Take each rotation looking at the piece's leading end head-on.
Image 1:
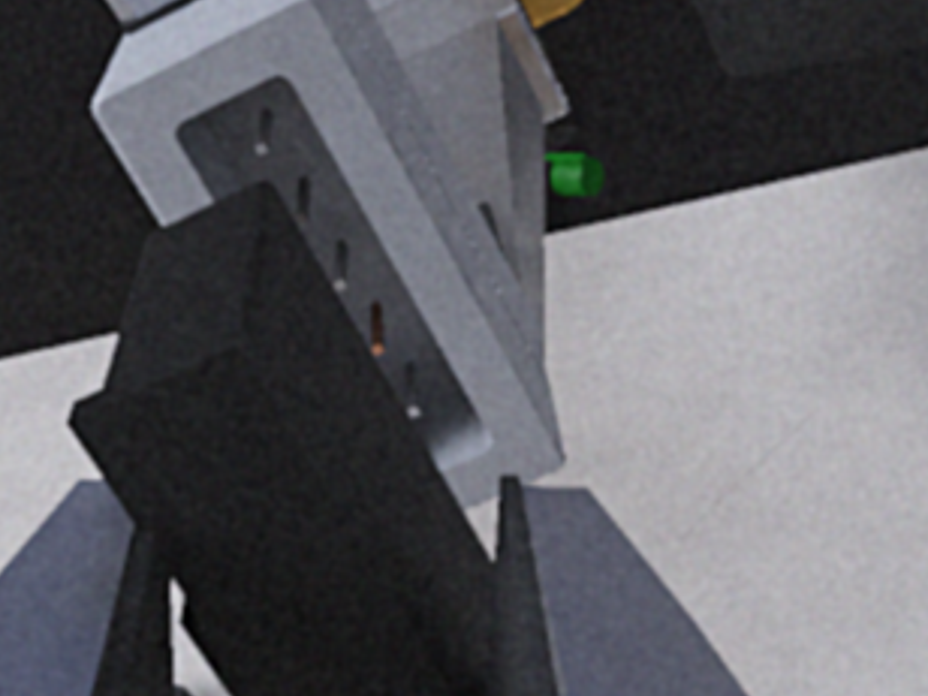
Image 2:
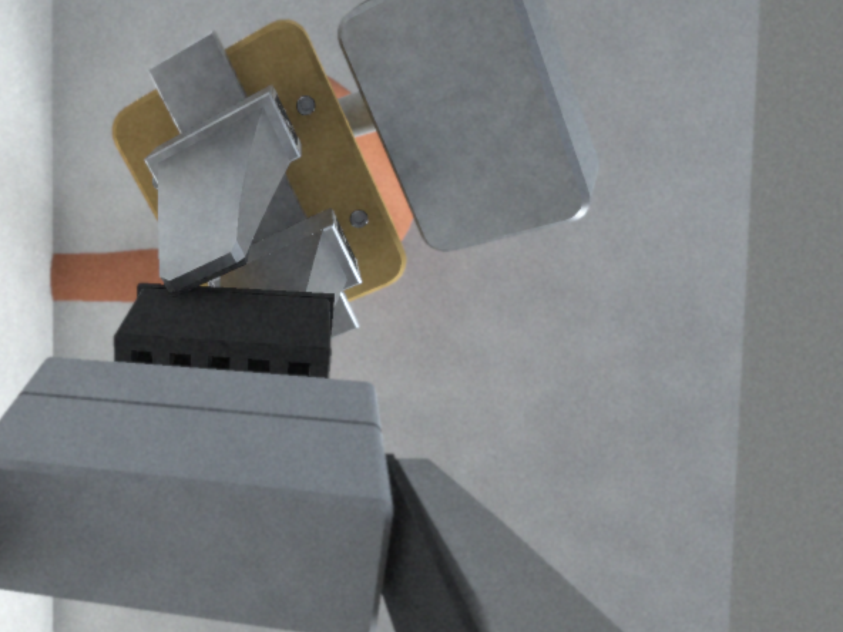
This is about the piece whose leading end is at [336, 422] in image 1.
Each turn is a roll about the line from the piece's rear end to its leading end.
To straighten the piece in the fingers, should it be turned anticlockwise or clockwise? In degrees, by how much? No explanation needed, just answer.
28° anticlockwise
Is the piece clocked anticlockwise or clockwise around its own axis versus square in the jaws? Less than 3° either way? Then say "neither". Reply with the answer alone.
Clockwise
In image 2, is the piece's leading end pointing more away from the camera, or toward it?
Toward
